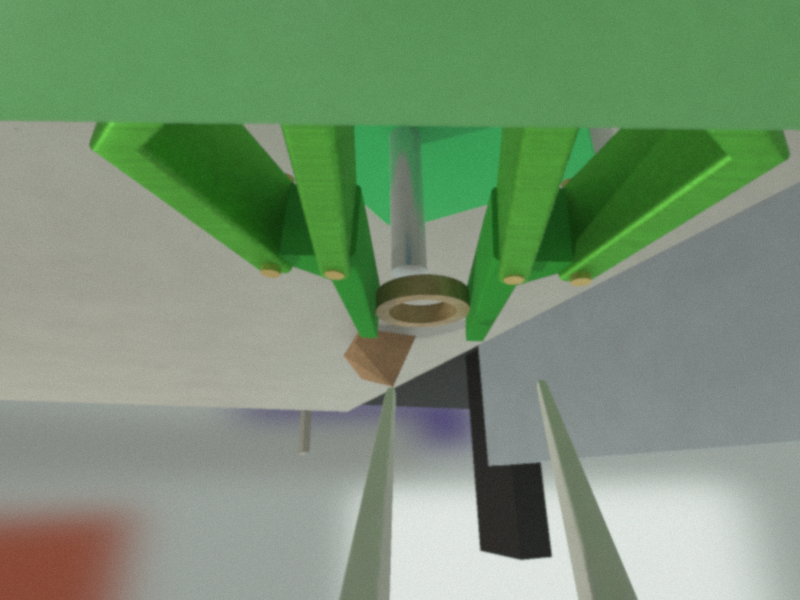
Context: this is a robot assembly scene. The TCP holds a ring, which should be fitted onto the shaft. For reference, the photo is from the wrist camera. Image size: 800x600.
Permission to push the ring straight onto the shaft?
No. Shift the ring 4.1 mm left. Then slide it straight on.
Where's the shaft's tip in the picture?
(409, 272)
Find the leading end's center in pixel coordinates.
(422, 293)
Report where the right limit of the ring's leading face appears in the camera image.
(468, 291)
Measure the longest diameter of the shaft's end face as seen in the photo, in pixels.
36 px
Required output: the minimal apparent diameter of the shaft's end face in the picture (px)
15 px
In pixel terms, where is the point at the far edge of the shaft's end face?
(409, 279)
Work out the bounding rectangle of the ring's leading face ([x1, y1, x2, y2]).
[376, 273, 468, 308]
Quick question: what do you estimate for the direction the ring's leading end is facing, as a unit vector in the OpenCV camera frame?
[-0.01, -0.93, 0.37]
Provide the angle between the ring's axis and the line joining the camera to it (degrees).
68 degrees
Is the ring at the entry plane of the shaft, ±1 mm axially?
no
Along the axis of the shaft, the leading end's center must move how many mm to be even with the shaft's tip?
7.9 mm
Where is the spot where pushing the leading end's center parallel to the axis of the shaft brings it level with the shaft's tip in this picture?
(421, 271)
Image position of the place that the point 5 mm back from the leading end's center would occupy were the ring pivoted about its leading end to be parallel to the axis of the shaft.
(422, 306)
